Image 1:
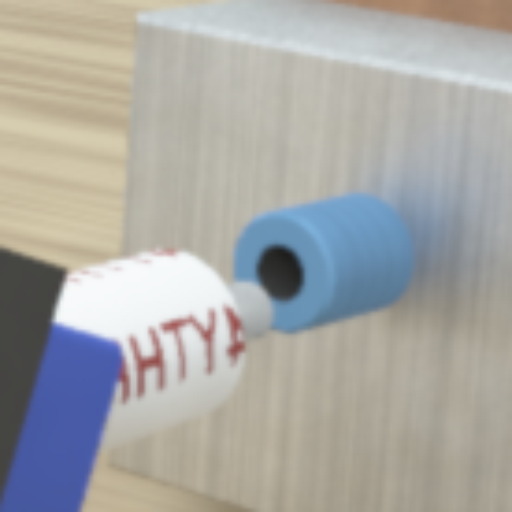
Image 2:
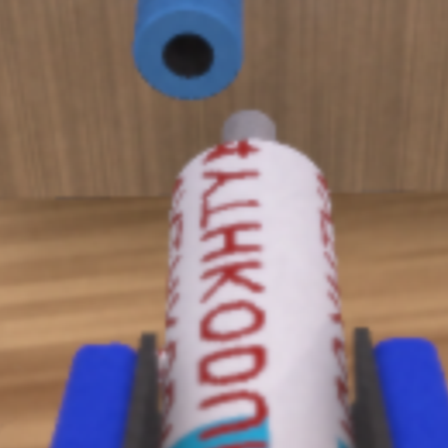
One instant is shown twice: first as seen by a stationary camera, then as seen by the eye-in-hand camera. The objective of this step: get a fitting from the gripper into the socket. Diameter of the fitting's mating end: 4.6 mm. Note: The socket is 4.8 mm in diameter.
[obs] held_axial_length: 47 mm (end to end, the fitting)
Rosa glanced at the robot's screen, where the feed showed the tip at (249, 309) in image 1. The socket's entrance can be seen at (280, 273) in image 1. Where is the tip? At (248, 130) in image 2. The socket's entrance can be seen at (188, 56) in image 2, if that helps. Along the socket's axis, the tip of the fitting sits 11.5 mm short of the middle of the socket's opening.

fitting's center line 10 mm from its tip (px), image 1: (169, 335)
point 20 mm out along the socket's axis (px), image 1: (124, 311)
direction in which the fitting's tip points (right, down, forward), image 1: [0.71, -0.13, 0.69]
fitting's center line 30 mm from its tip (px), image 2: (255, 397)
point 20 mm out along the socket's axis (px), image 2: (183, 195)
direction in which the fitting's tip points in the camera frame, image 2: [-0.03, -0.77, 0.64]
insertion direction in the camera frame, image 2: [-0.02, -0.74, 0.67]
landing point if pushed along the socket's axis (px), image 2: (247, 55)
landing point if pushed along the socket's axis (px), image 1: (335, 287)
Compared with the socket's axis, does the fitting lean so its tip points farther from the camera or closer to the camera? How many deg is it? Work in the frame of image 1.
0°
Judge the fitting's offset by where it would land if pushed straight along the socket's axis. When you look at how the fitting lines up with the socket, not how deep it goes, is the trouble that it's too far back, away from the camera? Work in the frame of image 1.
No
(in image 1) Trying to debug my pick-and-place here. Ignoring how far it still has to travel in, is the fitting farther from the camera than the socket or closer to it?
Closer
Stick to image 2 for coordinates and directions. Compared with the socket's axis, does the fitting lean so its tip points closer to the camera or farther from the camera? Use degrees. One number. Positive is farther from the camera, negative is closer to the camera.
-2
